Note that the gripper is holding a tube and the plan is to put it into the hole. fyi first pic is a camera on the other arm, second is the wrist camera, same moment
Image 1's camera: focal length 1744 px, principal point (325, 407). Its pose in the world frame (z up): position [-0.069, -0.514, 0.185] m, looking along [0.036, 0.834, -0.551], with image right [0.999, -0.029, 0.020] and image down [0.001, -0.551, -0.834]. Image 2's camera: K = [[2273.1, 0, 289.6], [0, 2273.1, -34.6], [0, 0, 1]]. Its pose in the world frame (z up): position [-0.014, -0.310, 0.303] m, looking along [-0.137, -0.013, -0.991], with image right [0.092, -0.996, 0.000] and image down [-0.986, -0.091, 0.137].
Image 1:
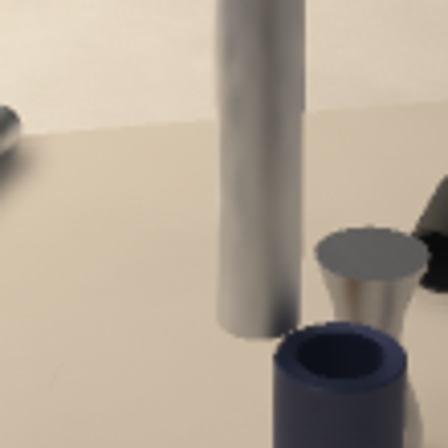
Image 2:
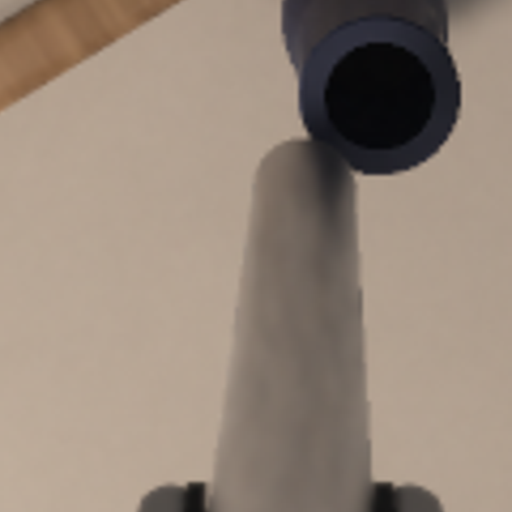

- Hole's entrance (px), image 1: (340, 355)
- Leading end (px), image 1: (259, 319)
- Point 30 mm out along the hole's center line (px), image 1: (347, 140)
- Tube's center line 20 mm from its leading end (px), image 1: (259, 180)
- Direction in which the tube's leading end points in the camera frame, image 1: [-0.02, 0.84, 0.54]
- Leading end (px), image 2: (304, 188)
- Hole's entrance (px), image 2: (379, 96)
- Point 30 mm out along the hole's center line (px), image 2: (392, 159)
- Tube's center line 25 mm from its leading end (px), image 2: (301, 249)
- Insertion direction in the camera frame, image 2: [0.00, -0.14, 0.99]
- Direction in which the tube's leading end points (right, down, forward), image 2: [0.02, -0.14, 0.99]
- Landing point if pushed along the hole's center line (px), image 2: (304, 186)
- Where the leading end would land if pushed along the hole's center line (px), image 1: (259, 326)
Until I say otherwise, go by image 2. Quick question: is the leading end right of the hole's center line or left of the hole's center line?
Left
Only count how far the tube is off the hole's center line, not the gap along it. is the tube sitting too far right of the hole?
no
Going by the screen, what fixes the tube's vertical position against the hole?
Bring it higher
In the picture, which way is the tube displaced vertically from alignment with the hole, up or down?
Down
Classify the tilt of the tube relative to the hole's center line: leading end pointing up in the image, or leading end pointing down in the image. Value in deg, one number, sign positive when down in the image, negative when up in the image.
0
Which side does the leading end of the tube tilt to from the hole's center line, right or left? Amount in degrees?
1° right
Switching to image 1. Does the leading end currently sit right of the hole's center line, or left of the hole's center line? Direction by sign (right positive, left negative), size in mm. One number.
-10.6
